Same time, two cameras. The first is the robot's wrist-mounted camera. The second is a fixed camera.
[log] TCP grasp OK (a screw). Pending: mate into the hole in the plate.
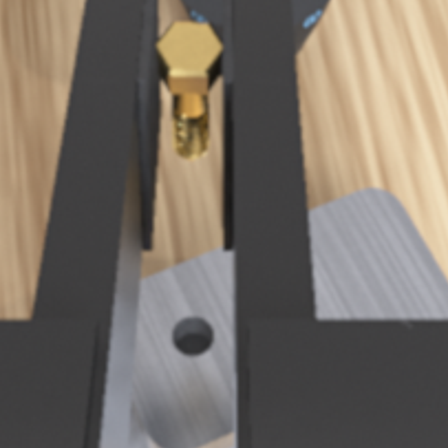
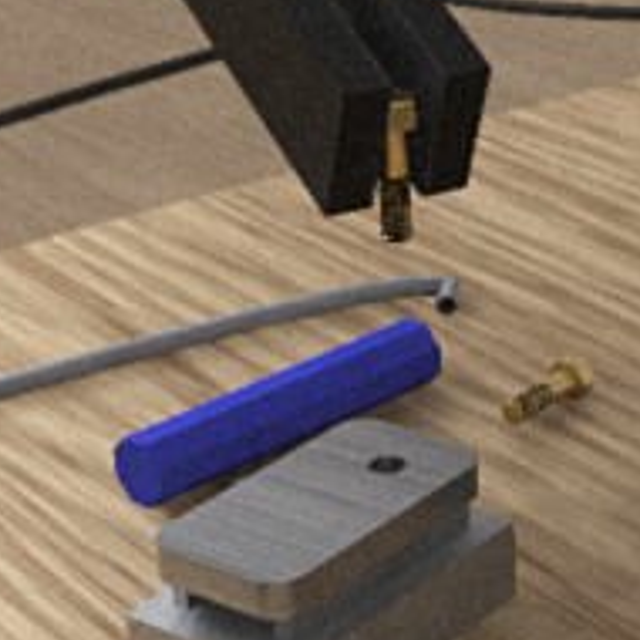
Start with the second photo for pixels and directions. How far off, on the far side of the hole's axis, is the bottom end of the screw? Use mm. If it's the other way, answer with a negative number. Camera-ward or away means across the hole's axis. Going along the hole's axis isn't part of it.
-7.6

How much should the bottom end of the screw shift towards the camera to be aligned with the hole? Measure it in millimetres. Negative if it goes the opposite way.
-7.6

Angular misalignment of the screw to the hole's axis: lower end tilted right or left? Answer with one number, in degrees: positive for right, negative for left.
0

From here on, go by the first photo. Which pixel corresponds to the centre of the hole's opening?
(192, 336)

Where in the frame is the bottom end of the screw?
(190, 144)

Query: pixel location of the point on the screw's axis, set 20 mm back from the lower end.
(189, 58)

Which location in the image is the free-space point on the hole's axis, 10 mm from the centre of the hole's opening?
(192, 308)

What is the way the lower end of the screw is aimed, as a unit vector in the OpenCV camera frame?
[-0.01, 0.61, 0.79]

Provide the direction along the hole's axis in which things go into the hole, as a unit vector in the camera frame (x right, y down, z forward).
[-0.01, 0.61, 0.79]

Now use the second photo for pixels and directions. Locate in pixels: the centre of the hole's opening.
(387, 464)

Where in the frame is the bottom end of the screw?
(397, 238)

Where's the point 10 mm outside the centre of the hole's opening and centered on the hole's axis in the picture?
(383, 409)

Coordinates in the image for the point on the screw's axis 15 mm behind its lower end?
(391, 144)

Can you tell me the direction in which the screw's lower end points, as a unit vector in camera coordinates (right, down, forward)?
[0.01, 0.89, 0.45]

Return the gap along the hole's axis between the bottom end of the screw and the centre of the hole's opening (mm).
42.0 mm

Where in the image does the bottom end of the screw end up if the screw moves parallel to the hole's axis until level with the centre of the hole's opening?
(410, 485)

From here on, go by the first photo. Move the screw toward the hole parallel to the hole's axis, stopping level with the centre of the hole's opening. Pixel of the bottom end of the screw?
(194, 284)
